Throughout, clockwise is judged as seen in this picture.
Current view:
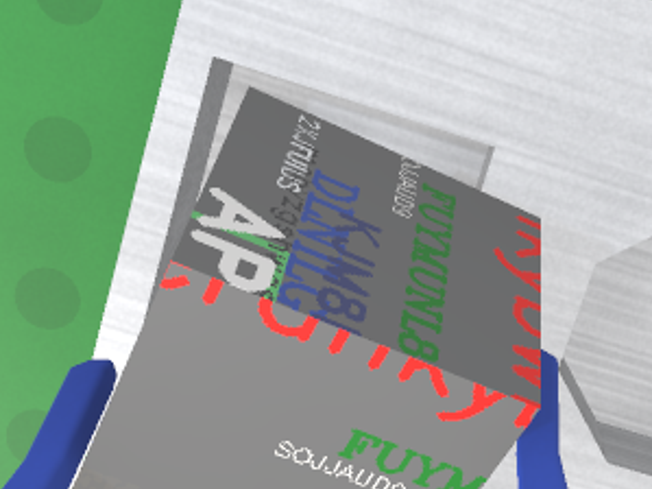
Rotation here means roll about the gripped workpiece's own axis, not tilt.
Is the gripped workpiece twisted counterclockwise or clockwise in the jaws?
Clockwise

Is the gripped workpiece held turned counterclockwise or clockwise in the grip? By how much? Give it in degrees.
Clockwise, 30°
